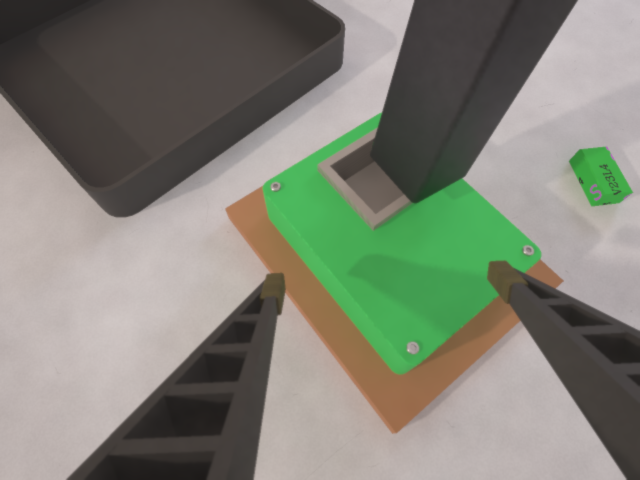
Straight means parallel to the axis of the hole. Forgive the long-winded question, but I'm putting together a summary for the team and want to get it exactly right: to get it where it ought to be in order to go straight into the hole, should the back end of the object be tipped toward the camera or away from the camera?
Toward
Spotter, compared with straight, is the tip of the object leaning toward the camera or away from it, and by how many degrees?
Toward the camera, 5°
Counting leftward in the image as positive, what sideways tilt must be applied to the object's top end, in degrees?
3°
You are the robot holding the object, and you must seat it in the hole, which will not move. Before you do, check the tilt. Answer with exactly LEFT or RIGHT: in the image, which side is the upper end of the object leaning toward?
RIGHT
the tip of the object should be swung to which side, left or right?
right
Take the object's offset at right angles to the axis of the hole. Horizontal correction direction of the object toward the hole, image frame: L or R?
L
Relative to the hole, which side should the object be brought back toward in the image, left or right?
Left
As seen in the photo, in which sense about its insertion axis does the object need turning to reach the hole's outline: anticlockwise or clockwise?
anticlockwise
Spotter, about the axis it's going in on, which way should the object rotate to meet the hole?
Counterclockwise
